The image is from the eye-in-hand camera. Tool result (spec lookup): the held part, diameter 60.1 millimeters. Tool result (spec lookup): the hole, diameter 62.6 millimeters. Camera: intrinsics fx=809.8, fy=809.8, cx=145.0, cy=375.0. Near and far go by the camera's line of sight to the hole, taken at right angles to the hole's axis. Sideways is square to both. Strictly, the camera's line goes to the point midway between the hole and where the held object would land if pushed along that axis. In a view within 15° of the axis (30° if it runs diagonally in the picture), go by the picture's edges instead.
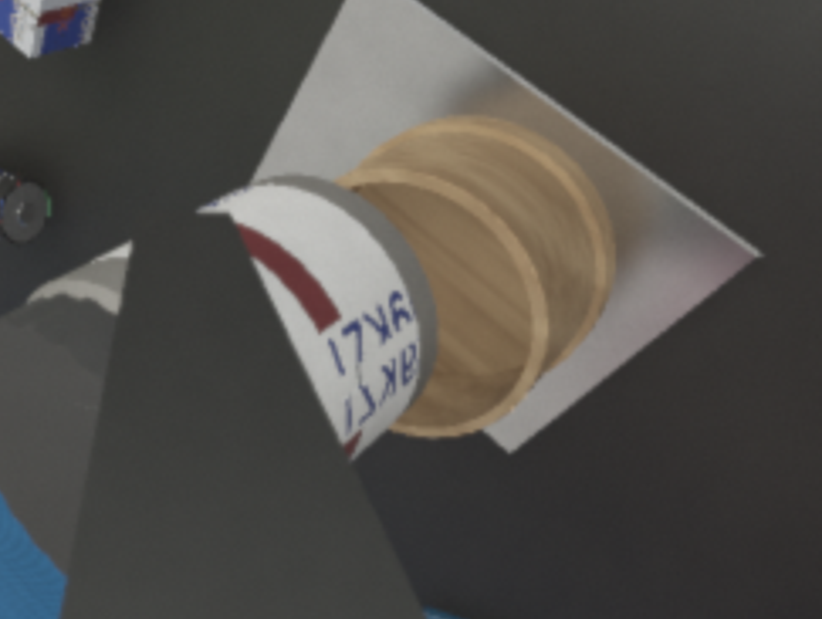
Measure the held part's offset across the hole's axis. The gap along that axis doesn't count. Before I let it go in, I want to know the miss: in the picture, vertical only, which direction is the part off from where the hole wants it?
Up
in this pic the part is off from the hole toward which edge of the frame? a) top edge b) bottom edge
a
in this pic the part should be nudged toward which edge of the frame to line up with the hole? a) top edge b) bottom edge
b
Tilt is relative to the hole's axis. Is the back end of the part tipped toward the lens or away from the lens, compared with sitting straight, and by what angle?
Away from the lens, 2°
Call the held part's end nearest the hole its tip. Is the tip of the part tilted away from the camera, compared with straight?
No
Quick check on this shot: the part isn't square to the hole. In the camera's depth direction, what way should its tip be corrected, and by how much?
Away from the camera, 2°
